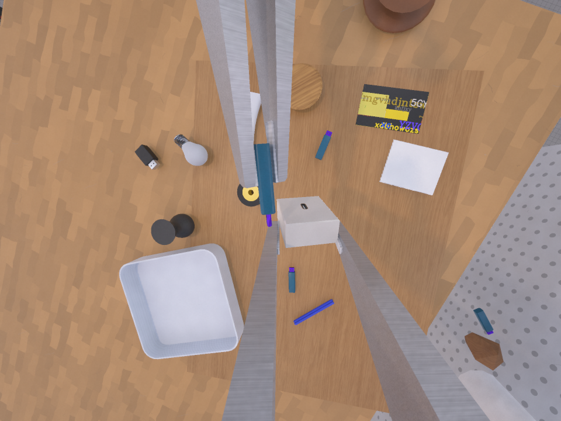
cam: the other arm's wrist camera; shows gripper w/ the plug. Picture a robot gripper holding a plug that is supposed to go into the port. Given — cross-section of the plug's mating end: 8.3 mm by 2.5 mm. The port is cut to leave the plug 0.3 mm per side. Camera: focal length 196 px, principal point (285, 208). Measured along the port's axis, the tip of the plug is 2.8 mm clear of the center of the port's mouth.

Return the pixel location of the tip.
(269, 224)

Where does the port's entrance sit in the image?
(304, 206)

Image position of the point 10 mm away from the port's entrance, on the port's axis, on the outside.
(304, 192)

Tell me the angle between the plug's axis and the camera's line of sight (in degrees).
69

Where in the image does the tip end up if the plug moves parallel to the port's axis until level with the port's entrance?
(269, 228)

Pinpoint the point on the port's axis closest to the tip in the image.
(304, 202)

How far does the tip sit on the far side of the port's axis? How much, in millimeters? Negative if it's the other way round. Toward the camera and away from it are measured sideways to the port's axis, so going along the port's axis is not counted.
-29.0

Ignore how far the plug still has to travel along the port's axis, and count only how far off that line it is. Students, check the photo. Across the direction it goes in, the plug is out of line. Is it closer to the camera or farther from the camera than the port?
Closer

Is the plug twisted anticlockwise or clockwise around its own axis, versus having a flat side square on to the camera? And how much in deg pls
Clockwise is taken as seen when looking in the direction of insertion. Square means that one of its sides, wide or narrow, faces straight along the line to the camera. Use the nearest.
Hard to tell from this view: somewhere between 11° clockwise and 20° anticlockwise. I'd look again from closer, or from another side.

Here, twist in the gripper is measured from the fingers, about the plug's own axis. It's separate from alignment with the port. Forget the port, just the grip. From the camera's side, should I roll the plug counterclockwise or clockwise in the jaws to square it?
counterclockwise

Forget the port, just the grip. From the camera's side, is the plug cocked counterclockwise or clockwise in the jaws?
clockwise

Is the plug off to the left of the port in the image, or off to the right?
It's off to the left.

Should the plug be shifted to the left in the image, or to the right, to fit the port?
It should be shifted to the right.

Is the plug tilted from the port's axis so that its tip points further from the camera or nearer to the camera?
Nearer

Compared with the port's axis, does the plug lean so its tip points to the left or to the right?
Right

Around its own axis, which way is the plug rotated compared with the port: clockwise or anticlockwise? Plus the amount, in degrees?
Hard to tell from this view: somewhere between 16° clockwise and 15° anticlockwise. A closer look or another angle would help.
